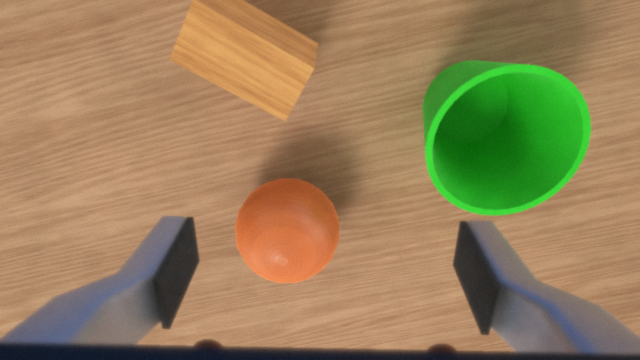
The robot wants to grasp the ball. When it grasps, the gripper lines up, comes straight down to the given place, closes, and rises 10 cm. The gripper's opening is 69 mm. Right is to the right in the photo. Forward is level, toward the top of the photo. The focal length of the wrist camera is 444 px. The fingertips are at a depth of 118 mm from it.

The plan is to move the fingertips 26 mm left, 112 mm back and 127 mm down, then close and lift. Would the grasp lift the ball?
No
